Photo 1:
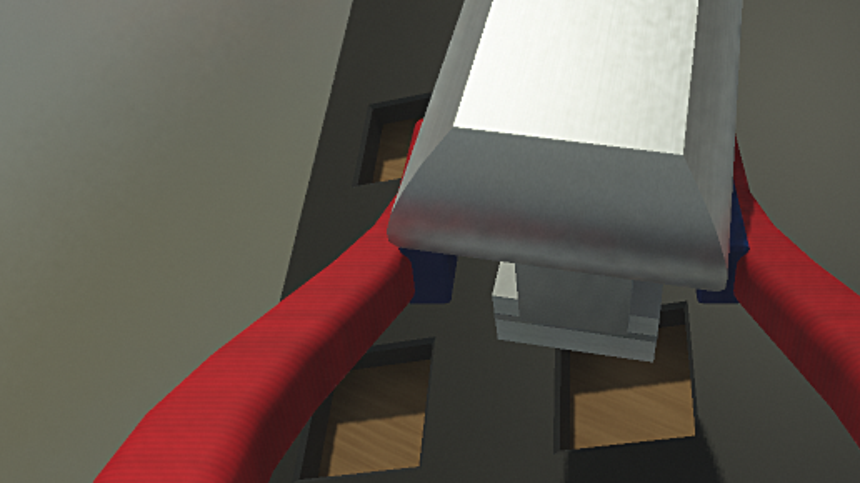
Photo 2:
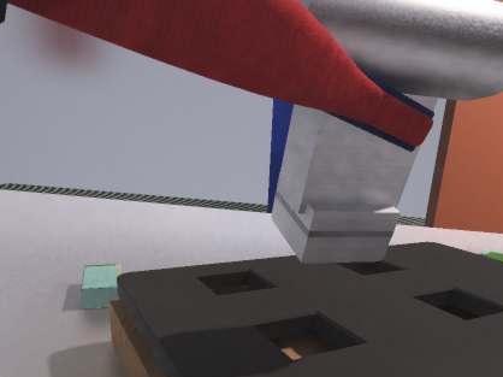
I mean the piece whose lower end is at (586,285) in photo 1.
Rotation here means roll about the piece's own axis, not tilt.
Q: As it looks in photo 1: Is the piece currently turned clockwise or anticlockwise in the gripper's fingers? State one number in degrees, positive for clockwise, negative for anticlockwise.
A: 9
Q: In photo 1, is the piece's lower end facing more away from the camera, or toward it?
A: Away
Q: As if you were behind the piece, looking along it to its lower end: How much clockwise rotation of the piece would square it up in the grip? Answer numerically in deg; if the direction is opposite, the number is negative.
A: -9
